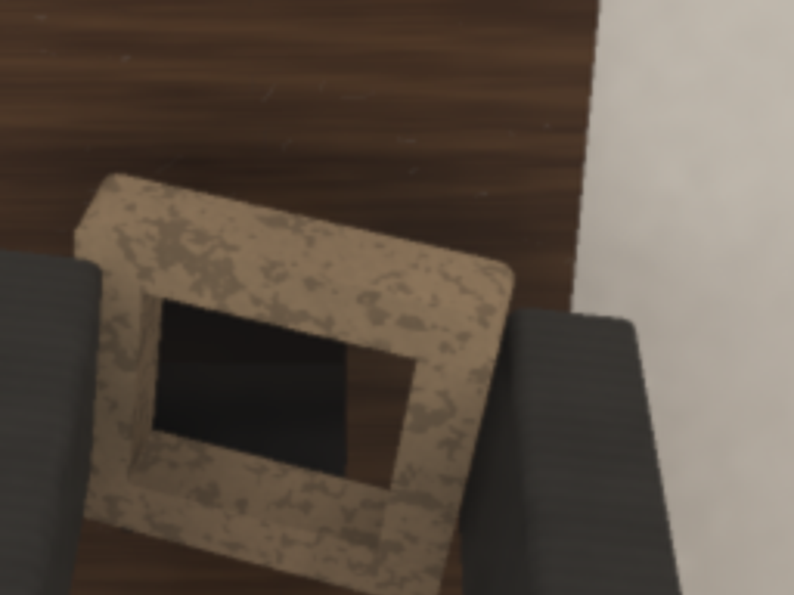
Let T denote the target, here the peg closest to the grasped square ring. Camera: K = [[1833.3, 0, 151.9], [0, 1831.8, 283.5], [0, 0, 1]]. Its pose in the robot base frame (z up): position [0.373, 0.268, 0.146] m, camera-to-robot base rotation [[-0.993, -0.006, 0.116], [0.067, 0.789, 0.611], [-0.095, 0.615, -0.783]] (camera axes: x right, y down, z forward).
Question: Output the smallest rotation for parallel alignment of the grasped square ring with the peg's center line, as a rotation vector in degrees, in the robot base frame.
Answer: [1, -11, 0]

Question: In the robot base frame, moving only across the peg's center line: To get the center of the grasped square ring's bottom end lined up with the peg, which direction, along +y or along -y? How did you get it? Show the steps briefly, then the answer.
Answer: Move right ≈ -4.3 mm, along [-1.00, 0.09, 0.00]
Move to the far side ≈ 14.5 mm, along [0.09, 1.00, 0.00]
y: -4.3 × 0.09 + 14.5 × 1.0 = 14.1 mm
So: +y

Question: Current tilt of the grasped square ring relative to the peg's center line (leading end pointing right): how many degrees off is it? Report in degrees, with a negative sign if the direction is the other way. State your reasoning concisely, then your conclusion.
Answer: Leading end at [284, 369]
10 mm back along its center line: [254, 451]
If it were straight, that would be at [279, 452]
The difference has a component of 24.9 px left
At about 12.73 px/mm, that's 24.9 / 12.73 = 2.0 mm
Its back end leans asin(2.0 / 10) = 12° that way, so its leading end points right
So: 12

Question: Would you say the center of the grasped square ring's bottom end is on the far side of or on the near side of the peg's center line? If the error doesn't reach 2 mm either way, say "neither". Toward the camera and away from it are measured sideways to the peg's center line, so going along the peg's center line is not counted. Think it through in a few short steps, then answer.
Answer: Leading end at [284, 369], peg at [228, 452]
Gap along the axis ≈ 4.9 mm
Pushed straight on, it lands at [286, 332]
Its miss has a component of 123.9 px to the near side
Scale that way ≈ 8.57 px/mm
Offset = 123.9 / 8.57 = 14.5 mm
So: near side

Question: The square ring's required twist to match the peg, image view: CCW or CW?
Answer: CCW

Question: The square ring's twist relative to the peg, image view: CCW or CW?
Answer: CW

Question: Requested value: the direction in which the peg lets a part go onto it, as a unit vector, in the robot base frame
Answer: [0.00, 0.00, -1.00]

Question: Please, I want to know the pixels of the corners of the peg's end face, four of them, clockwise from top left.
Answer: [103, 362], [344, 364], [345, 536], [121, 531]

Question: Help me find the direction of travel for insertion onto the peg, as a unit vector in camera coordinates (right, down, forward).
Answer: [0.10, -0.61, 0.78]

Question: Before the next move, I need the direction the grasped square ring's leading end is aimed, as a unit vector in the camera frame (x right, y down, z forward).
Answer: [0.29, -0.61, 0.74]

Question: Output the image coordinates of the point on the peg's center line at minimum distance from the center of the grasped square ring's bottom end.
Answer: [224, 490]
